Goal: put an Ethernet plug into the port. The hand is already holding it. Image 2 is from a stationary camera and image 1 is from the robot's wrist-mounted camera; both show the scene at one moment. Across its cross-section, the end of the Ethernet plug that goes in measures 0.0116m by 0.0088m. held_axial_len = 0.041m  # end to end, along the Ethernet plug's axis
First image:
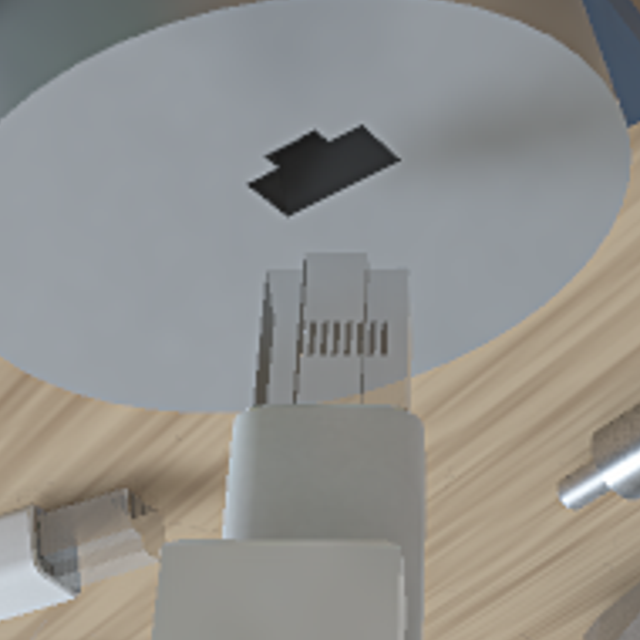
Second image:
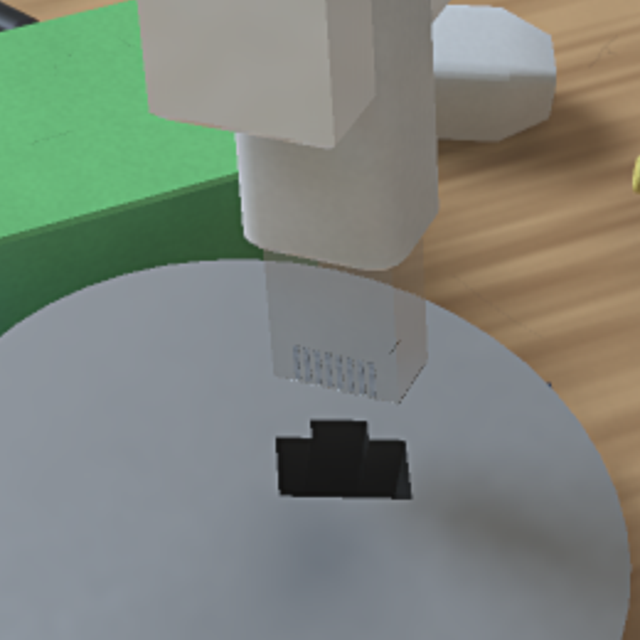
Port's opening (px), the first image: [323, 172]
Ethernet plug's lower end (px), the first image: [340, 292]
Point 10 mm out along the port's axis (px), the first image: [344, 267]
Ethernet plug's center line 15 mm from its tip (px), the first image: [331, 444]
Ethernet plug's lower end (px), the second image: [350, 370]
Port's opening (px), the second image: [343, 467]
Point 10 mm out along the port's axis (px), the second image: [354, 394]
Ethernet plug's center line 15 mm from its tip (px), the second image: [341, 225]
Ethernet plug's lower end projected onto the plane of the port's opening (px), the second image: [336, 463]
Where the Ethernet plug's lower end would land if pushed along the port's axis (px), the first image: [315, 172]
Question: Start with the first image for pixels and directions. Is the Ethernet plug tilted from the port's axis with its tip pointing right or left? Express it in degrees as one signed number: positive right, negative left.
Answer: 12
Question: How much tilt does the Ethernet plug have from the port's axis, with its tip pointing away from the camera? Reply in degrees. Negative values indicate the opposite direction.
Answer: 7
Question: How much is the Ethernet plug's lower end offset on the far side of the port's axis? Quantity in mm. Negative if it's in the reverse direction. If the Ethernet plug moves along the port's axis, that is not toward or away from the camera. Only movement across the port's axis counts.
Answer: 0
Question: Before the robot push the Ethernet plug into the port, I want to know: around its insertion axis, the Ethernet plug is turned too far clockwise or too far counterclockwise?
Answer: Too far clockwise
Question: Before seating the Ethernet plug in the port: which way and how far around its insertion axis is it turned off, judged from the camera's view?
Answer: clockwise 28°
